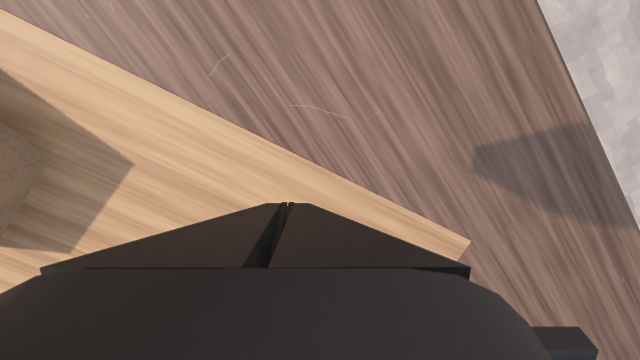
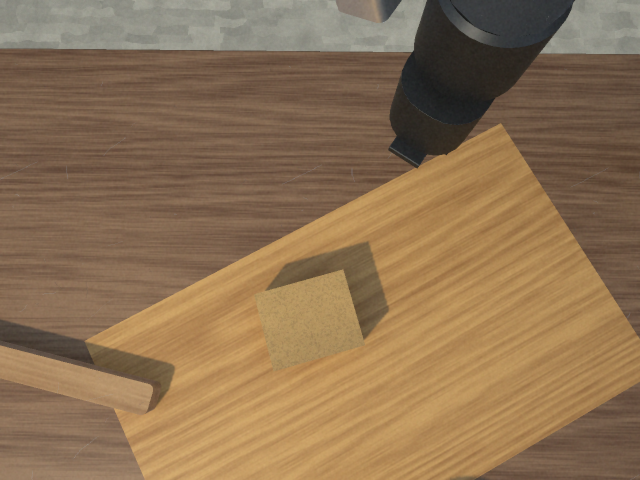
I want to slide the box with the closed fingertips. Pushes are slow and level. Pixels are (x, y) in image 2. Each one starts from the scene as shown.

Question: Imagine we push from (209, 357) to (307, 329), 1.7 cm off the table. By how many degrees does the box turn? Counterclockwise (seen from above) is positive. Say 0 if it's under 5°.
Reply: 16

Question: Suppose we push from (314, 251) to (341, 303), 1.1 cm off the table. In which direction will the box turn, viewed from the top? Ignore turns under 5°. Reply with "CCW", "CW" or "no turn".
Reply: CW

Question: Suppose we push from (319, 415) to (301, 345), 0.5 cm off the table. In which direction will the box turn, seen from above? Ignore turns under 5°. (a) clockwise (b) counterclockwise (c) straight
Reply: a

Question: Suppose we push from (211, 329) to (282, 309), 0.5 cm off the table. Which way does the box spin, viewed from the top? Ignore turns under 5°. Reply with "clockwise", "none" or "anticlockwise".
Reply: clockwise

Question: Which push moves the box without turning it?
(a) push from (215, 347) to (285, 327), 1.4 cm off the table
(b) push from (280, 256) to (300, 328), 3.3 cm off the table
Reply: (a)
